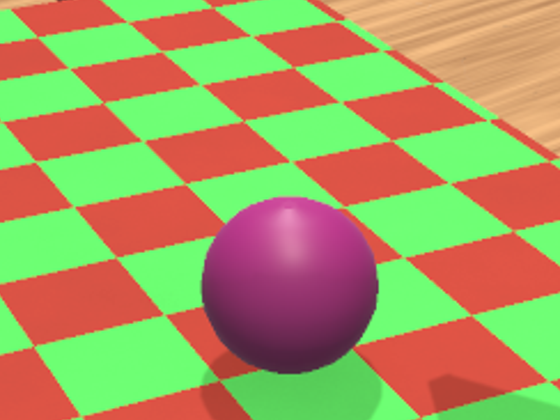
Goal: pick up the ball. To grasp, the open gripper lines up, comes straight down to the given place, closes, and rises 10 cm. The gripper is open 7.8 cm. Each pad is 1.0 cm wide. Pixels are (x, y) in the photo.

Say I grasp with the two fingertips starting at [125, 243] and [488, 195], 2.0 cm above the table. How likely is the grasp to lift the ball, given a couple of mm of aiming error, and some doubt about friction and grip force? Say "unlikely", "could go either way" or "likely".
unlikely
